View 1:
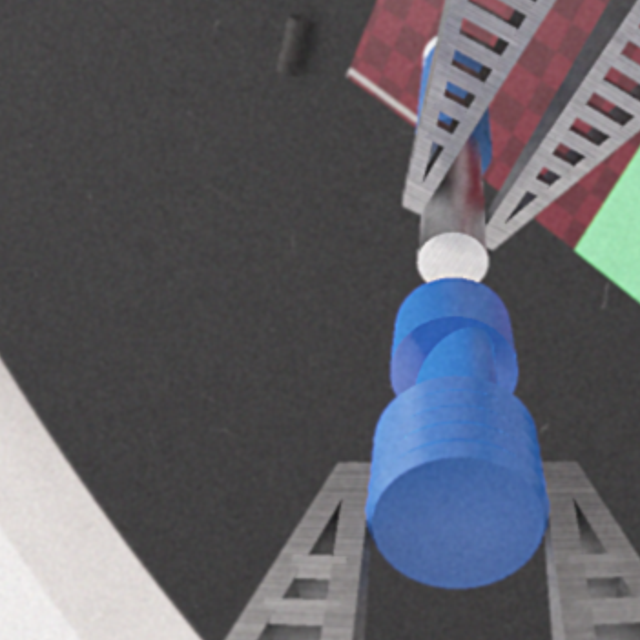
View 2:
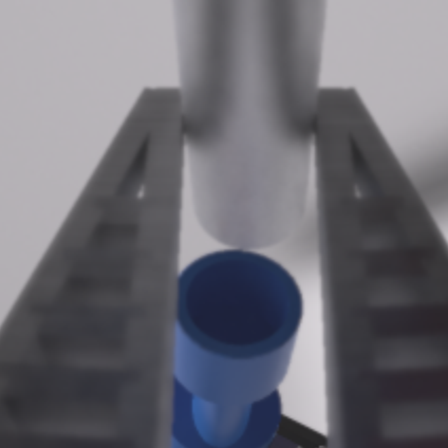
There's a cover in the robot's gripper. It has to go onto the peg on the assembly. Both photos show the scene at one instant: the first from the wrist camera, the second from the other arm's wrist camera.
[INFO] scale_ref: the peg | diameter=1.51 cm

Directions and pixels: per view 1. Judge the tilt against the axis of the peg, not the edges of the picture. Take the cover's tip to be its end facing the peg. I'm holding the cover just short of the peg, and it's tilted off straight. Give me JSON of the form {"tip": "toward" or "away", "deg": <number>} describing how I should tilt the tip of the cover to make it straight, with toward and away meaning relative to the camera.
{"tip": "toward", "deg": 12}

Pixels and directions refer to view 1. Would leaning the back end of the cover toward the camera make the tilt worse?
Yes

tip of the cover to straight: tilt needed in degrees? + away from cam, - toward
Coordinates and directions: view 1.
-12°

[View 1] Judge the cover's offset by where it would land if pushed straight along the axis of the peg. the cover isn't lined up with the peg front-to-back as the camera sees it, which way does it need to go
back, away from the camera

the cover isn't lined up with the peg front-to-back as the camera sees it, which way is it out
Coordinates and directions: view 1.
forward, toward the camera
